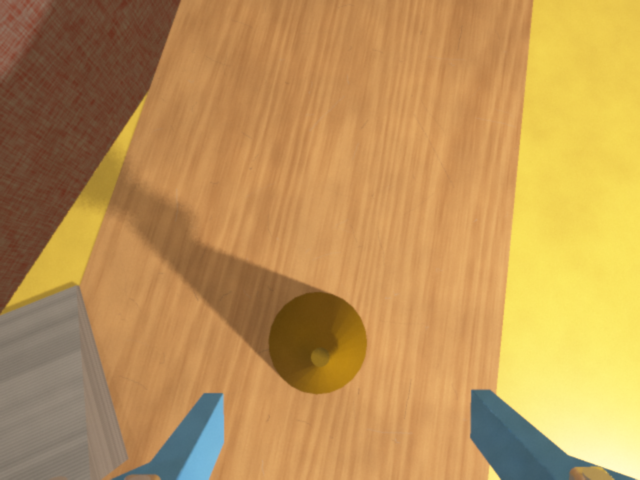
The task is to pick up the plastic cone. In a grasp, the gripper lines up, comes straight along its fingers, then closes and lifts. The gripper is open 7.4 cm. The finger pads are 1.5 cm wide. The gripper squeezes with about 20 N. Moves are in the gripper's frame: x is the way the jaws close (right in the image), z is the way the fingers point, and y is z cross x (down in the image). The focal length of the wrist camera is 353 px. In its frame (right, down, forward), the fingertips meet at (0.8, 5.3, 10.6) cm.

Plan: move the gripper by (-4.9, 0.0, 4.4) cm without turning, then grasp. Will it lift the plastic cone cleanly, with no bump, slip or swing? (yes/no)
no

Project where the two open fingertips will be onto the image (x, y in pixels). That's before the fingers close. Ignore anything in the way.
(132, 362) and (309, 360)
